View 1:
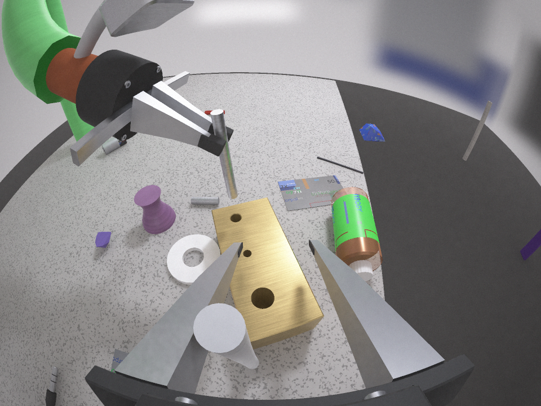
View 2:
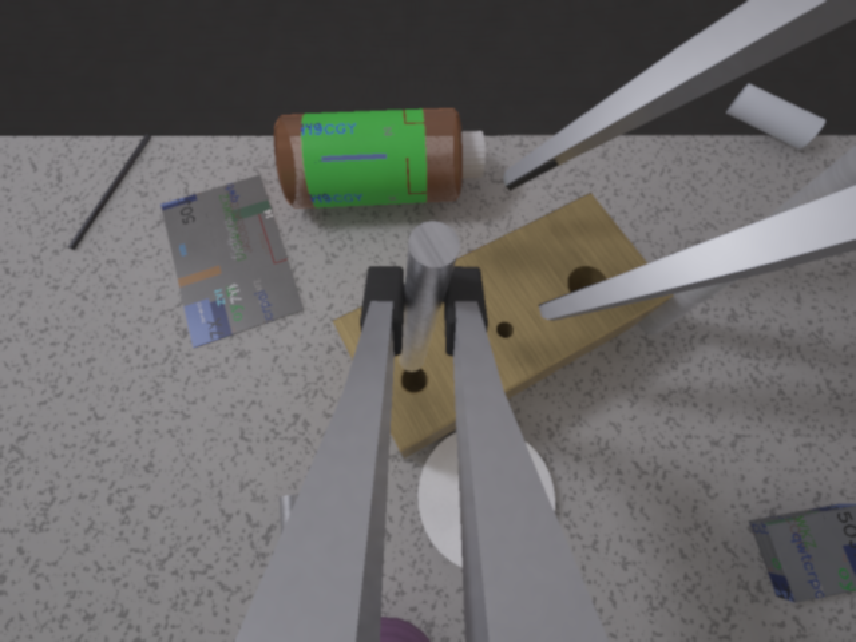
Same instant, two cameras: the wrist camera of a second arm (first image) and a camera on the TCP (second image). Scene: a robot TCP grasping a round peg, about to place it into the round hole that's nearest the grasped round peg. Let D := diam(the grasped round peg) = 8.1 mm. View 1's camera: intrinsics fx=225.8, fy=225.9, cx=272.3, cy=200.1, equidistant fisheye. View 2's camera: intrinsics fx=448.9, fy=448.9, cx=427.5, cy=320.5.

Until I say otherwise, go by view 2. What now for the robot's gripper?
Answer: Tilt the round peg's back end 4 deg left, pivoting on its tip. Then slide it straight in.
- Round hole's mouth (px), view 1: (235, 217)
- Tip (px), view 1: (232, 195)
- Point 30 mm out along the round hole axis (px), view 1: (232, 193)
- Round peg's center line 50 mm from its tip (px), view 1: (222, 145)
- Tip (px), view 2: (411, 358)
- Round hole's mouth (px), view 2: (414, 379)
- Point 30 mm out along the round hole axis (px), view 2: (413, 357)
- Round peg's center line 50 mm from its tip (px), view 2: (422, 302)
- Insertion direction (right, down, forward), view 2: [-0.02, 0.34, 0.94]
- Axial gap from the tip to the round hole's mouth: 27 mm
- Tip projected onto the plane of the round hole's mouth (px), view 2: (412, 378)
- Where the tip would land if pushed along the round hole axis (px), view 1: (236, 217)
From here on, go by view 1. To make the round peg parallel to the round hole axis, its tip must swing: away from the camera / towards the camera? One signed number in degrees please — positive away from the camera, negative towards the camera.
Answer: -3
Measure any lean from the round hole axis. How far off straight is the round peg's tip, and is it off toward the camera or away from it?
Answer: 3°, away from the camera
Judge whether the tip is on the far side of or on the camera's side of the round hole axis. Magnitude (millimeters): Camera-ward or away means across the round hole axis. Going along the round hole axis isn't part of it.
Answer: 0 mm
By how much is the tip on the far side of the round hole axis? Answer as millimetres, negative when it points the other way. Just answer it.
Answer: 0
